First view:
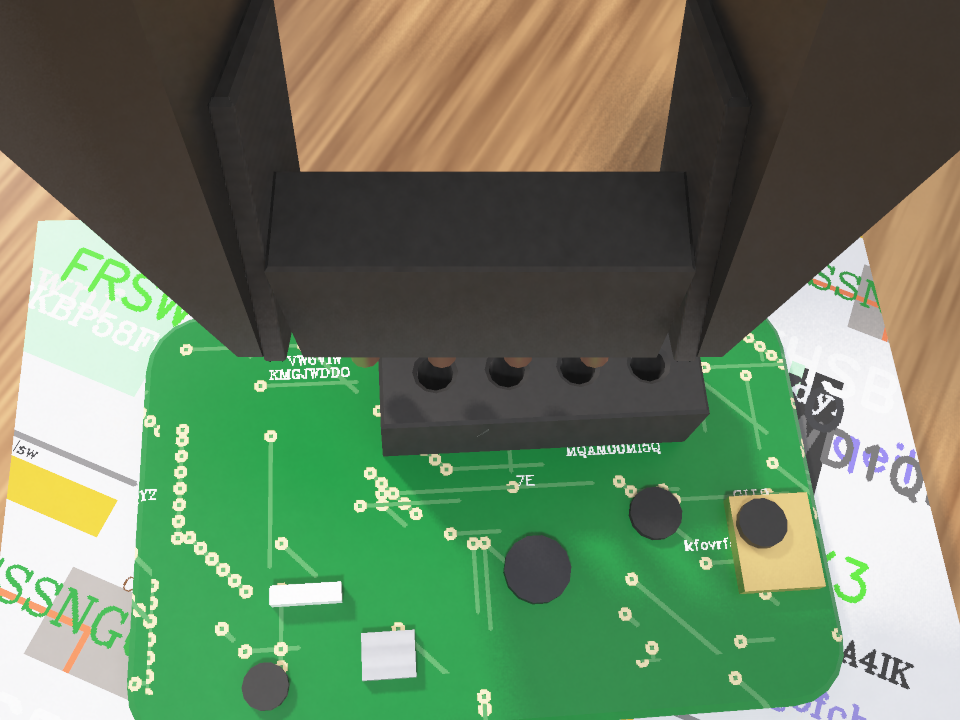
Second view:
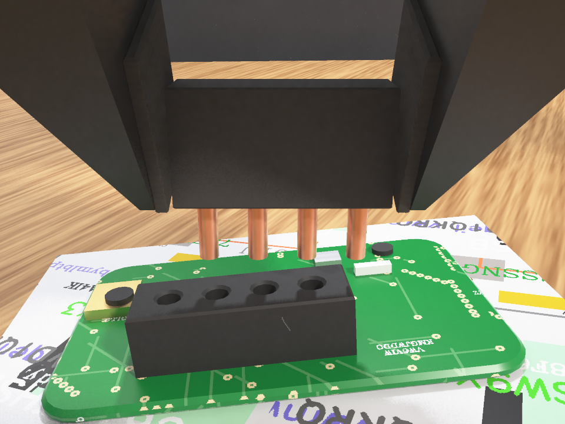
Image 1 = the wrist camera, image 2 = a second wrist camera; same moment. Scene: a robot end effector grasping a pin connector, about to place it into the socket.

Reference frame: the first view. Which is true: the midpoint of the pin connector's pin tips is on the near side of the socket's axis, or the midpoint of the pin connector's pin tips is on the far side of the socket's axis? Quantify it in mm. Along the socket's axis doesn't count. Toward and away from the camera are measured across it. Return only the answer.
3 mm to the near side

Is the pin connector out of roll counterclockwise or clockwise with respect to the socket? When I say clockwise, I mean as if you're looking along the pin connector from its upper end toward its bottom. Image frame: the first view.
Clockwise

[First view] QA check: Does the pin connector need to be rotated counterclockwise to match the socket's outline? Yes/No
Yes

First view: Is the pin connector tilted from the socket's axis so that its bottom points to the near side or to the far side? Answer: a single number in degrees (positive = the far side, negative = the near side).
1
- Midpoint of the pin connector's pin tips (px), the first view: [480, 353]
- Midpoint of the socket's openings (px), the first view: [543, 367]
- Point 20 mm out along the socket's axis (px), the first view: [572, 287]
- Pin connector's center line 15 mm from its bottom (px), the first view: [480, 291]
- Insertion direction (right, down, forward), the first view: [-0.07, 0.38, 0.92]
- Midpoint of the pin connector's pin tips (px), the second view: [282, 255]
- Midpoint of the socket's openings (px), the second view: [240, 289]
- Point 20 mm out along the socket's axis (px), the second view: [227, 175]
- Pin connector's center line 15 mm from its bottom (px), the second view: [282, 168]
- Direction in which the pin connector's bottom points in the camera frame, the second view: [0.00, 0.93, 0.36]
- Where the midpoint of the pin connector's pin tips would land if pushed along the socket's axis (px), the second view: [284, 284]
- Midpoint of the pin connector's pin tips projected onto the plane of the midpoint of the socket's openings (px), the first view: [476, 372]

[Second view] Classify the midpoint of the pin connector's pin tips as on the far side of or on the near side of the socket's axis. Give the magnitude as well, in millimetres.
0 mm

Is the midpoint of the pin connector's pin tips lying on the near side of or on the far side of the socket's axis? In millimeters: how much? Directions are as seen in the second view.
0 mm
